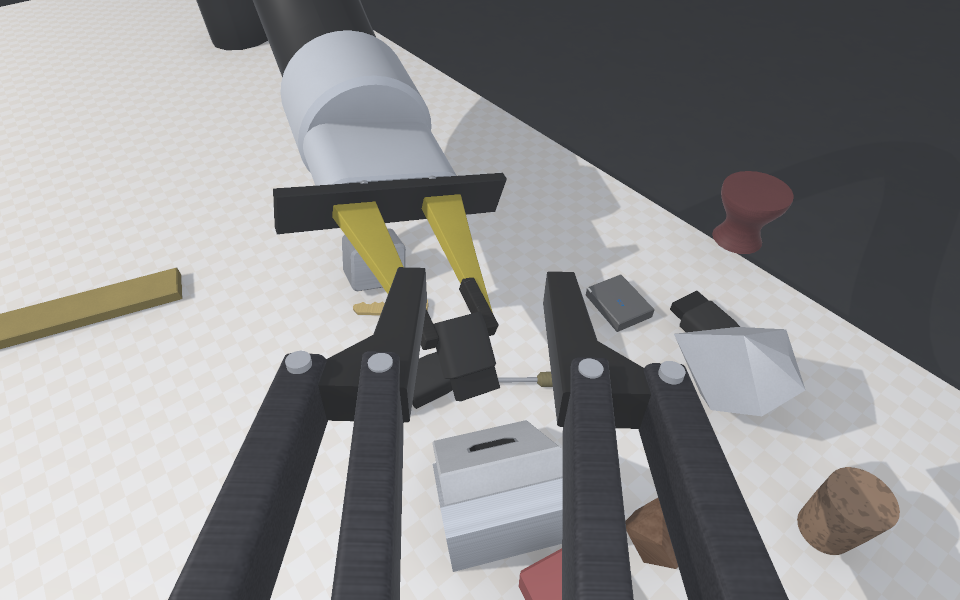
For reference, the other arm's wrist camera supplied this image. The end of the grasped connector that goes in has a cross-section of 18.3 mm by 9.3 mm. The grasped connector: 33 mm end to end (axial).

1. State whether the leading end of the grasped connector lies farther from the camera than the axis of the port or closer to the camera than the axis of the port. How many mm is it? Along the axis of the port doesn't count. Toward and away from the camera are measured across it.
2.5 mm farther
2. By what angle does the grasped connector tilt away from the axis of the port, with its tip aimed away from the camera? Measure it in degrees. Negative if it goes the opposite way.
0
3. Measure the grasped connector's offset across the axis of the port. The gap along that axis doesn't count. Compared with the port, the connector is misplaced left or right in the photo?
Left
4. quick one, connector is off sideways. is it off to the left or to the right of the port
to the left
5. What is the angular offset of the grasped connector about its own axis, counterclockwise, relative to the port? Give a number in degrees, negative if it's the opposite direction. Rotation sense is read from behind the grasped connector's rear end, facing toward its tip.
18
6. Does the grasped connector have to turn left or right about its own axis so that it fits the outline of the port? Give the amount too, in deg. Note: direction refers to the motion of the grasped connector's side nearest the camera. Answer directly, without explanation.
18° left
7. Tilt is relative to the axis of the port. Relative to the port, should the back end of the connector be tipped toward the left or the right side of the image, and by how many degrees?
Toward the right side, 4 degrees
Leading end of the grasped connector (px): [476, 394]
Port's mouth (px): [491, 444]
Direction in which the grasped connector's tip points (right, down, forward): [0.26, 0.97, -0.02]
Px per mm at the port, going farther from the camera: 0.6
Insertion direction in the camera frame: [0.19, 0.98, -0.02]
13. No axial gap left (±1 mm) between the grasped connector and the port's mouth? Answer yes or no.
No
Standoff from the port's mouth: 20.5 mm
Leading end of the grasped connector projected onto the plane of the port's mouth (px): [485, 443]
